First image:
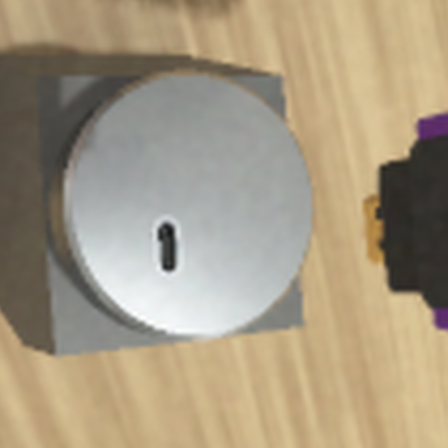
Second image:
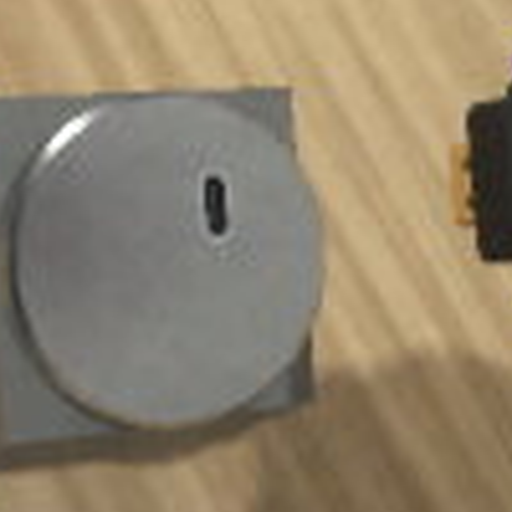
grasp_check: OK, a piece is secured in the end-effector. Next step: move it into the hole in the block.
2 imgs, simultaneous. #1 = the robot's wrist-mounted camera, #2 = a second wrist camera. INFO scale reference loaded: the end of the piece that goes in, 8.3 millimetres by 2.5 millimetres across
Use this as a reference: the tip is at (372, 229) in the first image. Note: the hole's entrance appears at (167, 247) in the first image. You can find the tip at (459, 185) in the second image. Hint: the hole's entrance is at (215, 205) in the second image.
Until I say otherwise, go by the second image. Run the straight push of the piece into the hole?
Yes. It's lined up and straight, so push it straight in.
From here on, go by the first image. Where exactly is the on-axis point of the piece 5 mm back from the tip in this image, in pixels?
(397, 227)
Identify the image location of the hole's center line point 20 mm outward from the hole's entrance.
(215, 243)
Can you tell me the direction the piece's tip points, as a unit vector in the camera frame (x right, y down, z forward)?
[-0.40, 0.11, 0.91]
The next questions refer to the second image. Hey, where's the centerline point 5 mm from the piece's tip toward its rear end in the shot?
(489, 182)
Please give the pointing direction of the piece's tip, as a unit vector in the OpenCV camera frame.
[-0.41, 0.11, 0.90]
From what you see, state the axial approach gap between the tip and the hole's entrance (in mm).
64.2 mm
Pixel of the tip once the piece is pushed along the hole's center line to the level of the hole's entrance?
(215, 206)
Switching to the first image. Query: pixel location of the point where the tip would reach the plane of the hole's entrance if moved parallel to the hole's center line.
(168, 246)
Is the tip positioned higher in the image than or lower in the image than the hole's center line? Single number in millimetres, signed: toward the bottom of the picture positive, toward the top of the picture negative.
-0.1
